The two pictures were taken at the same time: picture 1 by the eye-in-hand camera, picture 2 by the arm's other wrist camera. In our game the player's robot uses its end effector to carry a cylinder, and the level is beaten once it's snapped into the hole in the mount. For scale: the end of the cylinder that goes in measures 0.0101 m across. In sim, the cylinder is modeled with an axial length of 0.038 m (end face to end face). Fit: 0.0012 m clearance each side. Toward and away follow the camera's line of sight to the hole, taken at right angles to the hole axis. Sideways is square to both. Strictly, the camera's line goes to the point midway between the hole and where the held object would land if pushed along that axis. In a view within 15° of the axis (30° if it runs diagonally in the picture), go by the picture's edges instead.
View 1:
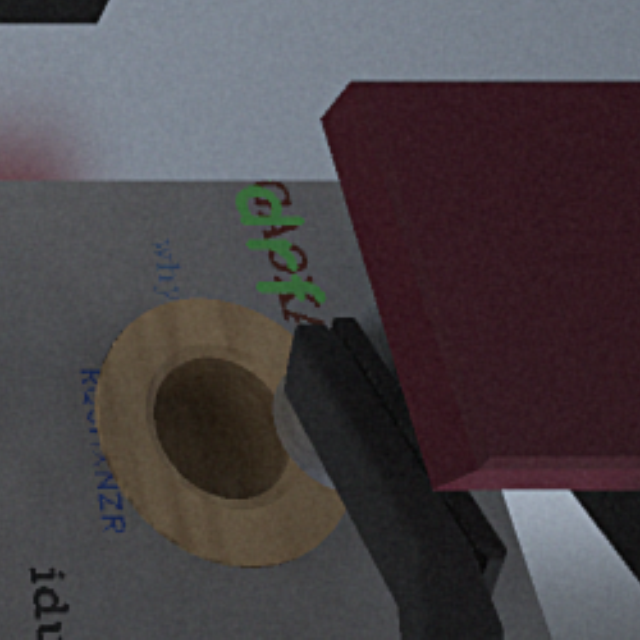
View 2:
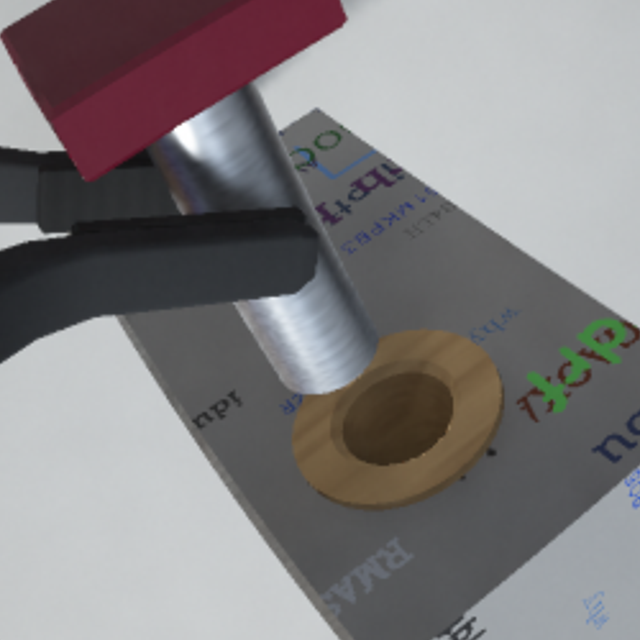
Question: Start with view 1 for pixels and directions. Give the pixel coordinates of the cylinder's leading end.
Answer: (337, 424)

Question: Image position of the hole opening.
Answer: (224, 423)

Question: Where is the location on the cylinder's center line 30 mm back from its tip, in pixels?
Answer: (532, 301)

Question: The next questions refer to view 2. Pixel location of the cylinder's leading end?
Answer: (327, 352)

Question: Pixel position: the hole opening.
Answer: (393, 411)

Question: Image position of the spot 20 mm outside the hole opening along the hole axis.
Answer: (318, 274)

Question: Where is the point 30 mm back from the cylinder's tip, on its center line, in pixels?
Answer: (184, 84)

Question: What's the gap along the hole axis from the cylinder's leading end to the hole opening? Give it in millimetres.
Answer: 14.9 mm

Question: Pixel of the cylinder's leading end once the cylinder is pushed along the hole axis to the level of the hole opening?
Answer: (385, 450)

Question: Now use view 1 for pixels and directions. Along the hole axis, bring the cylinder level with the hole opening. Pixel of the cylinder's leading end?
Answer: (274, 463)

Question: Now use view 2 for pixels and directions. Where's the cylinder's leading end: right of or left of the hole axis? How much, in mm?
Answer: Left, 2.8 mm

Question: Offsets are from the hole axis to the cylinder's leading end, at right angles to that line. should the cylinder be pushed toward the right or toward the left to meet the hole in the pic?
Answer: toward the right

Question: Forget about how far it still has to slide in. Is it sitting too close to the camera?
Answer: Yes

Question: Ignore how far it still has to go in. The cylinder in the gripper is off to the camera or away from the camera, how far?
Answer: To the camera, 4.3 mm.

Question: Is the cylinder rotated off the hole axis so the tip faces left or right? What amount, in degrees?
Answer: 0.0°
